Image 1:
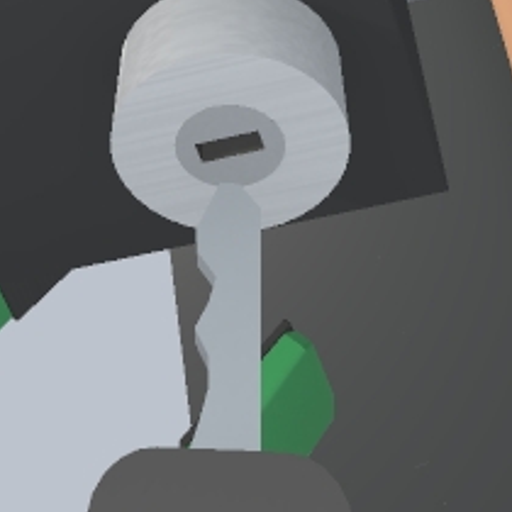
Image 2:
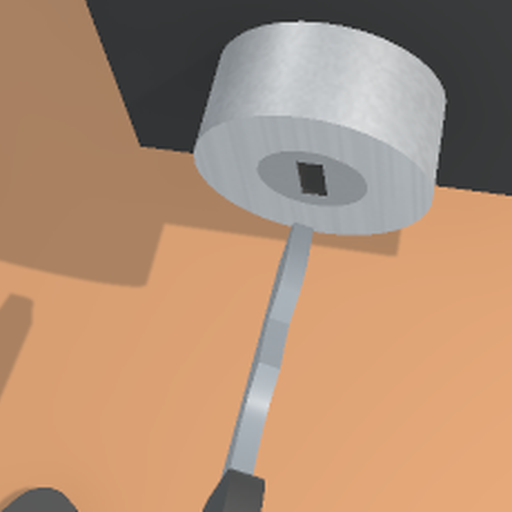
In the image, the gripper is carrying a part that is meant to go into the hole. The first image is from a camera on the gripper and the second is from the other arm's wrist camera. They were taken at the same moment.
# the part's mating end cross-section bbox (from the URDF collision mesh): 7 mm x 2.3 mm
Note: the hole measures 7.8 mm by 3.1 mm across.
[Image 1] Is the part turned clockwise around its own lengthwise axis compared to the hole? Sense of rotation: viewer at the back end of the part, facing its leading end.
yes
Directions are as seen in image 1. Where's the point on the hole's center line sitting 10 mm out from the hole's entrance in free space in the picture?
(229, 220)
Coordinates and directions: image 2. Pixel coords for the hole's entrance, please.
(312, 179)
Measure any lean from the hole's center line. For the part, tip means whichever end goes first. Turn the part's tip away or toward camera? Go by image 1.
away
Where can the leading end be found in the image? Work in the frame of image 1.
(229, 190)
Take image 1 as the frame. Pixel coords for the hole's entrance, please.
(230, 146)
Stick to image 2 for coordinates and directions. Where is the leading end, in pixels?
(302, 228)
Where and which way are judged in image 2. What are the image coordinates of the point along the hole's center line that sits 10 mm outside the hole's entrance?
(294, 262)
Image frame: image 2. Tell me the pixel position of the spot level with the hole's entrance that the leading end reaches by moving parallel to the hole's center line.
(312, 179)
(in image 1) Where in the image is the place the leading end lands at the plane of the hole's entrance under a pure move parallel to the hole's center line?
(229, 146)
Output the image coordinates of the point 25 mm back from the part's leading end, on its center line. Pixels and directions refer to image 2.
(240, 464)
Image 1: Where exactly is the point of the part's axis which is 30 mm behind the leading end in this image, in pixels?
(220, 494)
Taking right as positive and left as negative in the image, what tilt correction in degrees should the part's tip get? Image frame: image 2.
-3°
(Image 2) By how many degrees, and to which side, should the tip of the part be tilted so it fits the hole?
3° to the left
